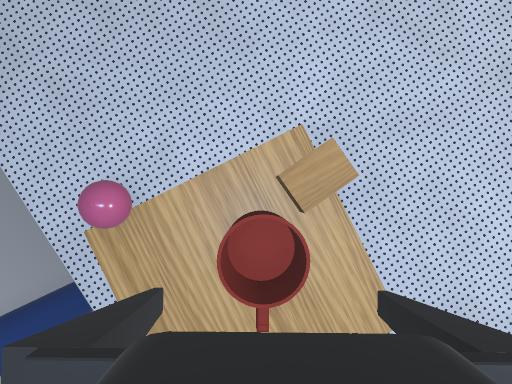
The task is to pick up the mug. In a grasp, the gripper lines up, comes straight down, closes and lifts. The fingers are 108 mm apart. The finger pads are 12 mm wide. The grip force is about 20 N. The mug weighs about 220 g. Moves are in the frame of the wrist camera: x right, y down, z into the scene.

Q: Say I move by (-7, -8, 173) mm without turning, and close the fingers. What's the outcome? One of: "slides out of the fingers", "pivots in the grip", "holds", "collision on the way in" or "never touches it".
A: holds

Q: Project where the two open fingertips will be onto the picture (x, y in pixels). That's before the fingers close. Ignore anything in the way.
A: (205, 234) and (305, 236)

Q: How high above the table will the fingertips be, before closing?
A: 33 mm
